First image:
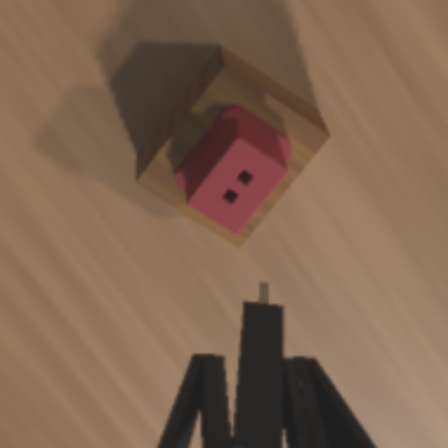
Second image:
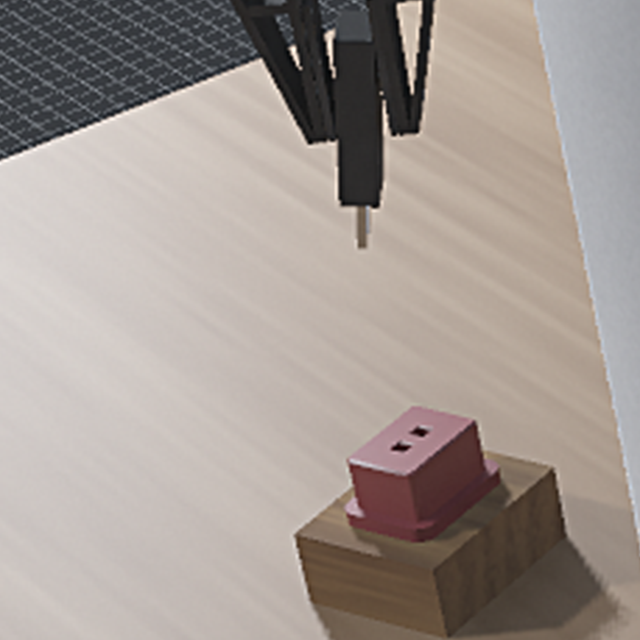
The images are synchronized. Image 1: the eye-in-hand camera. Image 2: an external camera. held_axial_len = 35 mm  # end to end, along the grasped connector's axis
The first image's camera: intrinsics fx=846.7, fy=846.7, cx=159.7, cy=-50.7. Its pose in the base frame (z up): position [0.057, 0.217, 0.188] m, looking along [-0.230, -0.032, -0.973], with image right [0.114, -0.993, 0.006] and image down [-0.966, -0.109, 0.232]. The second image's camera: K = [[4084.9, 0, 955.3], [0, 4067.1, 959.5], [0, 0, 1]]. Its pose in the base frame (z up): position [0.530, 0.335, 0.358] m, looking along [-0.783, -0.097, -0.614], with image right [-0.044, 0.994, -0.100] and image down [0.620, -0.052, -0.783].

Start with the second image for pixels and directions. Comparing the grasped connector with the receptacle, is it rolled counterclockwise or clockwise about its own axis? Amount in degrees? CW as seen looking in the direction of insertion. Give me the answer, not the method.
counterclockwise, 33.3 degrees
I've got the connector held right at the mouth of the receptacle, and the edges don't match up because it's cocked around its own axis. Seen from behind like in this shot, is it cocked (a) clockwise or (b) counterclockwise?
b
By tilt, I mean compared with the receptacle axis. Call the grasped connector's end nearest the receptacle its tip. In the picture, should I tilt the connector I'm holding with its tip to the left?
No
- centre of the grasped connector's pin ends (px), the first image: (263, 300)
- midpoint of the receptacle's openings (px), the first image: (237, 186)
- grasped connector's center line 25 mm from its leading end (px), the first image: (257, 419)
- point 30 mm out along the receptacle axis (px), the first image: (254, 277)
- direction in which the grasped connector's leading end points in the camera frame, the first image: [0.15, -0.24, 0.96]
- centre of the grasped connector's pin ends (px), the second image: (364, 239)
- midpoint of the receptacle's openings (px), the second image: (411, 438)
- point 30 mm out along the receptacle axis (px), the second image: (376, 272)
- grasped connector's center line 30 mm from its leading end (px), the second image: (357, 58)
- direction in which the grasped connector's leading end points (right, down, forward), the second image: [-0.05, 0.80, 0.60]
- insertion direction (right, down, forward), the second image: [0.10, 0.78, 0.61]
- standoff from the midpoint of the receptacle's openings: 35.9 mm
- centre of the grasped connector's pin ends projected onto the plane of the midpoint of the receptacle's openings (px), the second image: (406, 439)
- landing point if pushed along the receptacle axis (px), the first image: (241, 187)
